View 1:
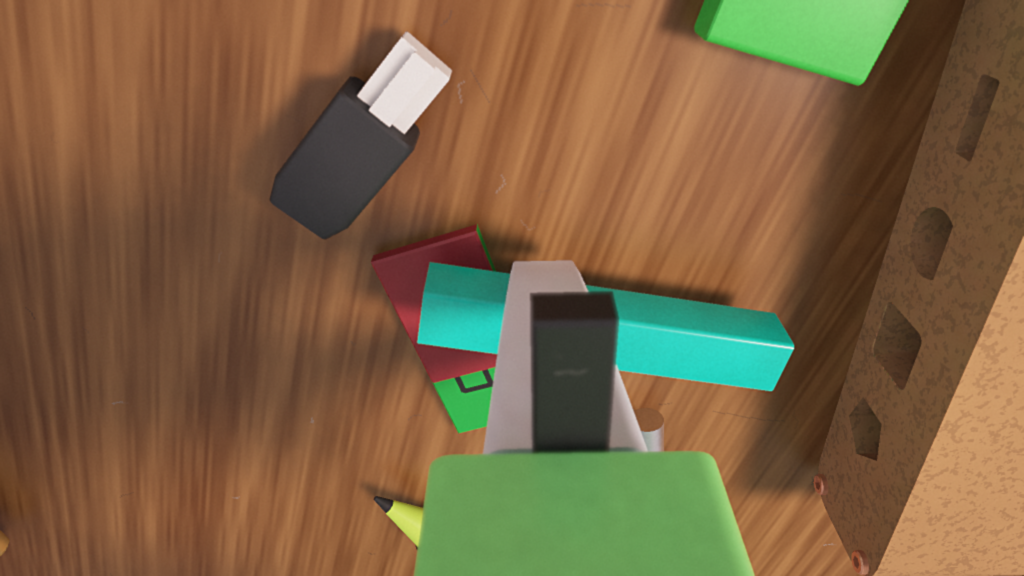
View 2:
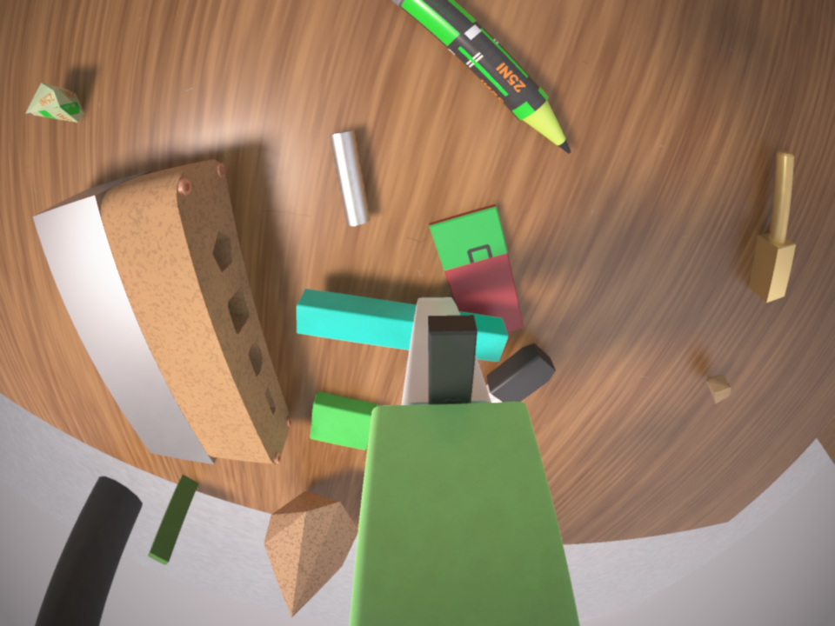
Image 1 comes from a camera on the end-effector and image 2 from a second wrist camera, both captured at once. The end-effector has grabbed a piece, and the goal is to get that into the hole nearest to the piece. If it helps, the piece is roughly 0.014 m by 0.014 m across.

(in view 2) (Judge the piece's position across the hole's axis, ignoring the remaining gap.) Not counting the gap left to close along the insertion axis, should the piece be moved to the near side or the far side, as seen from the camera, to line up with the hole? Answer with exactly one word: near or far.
far
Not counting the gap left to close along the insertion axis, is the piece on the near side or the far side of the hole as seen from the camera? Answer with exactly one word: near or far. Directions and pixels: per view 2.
near
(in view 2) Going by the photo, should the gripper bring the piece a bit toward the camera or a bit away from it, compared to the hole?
A bit away from the camera, 1.2 mm.
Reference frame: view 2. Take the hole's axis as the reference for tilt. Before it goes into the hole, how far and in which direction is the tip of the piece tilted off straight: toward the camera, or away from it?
6° toward the camera
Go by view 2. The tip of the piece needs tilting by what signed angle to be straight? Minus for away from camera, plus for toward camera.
-6°
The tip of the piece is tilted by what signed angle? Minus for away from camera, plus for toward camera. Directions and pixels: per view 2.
+6°
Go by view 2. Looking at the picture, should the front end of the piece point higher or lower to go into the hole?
lower
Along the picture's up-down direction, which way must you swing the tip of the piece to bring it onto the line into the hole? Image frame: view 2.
Downward
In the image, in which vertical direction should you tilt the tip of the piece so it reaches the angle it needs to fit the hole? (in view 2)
Down
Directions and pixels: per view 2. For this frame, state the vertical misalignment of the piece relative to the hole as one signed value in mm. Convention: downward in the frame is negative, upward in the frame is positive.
-0.8 mm
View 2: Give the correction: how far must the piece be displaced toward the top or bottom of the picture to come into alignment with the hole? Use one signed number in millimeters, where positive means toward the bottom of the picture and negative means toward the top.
-0.8 mm
